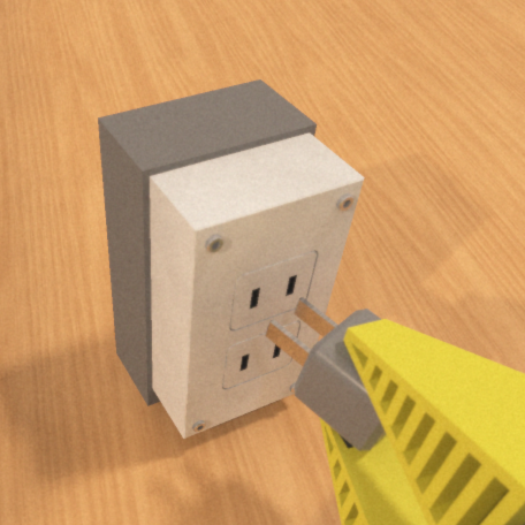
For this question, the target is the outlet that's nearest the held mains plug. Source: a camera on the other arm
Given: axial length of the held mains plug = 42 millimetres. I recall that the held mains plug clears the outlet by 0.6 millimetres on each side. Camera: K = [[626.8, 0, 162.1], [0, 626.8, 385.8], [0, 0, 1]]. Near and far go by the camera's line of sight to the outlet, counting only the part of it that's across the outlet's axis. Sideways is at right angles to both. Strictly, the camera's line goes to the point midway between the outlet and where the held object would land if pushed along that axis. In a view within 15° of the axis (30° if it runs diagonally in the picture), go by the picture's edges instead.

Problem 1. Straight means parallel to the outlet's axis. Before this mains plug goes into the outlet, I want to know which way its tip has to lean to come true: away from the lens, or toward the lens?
Away from the lens
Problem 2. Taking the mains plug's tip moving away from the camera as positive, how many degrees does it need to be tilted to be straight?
16°
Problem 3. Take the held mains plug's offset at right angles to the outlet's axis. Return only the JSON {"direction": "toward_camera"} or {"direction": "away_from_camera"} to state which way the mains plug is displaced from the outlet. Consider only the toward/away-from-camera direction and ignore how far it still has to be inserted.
{"direction": "toward_camera"}
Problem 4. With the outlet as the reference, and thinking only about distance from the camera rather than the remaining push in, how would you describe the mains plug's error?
Closer to the camera than the target
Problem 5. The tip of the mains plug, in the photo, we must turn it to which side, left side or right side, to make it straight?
right
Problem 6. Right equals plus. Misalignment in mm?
-2.3 mm
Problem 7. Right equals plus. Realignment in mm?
2.3 mm
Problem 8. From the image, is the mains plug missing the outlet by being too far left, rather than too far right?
Yes
